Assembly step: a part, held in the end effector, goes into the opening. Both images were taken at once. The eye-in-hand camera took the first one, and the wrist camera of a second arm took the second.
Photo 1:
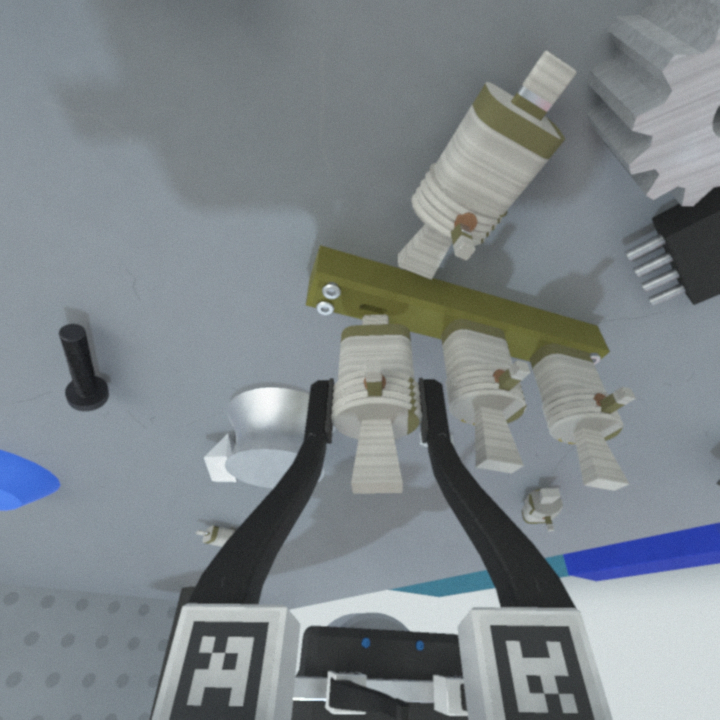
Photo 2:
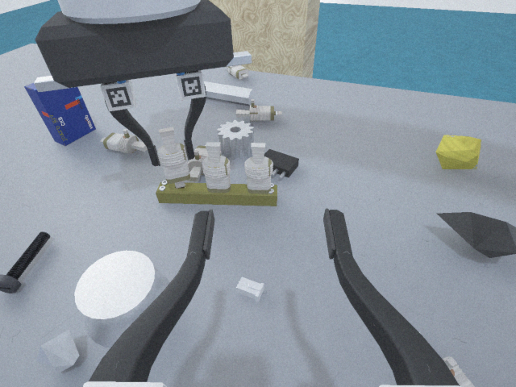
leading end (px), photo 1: [375, 317]
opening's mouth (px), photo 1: [373, 310]
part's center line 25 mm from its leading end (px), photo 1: [376, 382]
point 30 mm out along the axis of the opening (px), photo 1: [373, 393]
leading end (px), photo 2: [180, 186]
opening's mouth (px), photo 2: [179, 187]
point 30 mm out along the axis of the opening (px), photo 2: [172, 158]
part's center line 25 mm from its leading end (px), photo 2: [174, 162]
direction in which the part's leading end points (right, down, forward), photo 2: [0.04, 0.77, 0.64]
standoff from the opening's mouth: 1 mm
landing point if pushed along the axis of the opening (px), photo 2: [180, 188]
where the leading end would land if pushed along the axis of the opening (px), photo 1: [375, 313]
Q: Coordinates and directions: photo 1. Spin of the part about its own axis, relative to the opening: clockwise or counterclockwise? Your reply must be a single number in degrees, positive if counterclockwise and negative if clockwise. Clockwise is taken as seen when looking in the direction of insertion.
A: 23
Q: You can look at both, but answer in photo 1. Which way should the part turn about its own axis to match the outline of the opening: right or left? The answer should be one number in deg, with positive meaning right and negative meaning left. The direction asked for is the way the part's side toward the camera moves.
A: 23
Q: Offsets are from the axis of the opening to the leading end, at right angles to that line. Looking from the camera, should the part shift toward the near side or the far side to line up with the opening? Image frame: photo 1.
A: Near side
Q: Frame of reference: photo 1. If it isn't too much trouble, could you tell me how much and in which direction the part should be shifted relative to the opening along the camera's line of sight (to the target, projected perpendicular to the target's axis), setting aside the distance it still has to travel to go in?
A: 2 mm toward the camera
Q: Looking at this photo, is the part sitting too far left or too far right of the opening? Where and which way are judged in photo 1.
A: It's sitting too far right.
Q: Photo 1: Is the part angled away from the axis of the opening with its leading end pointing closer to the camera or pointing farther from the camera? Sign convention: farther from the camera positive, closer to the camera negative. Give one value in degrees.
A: 3
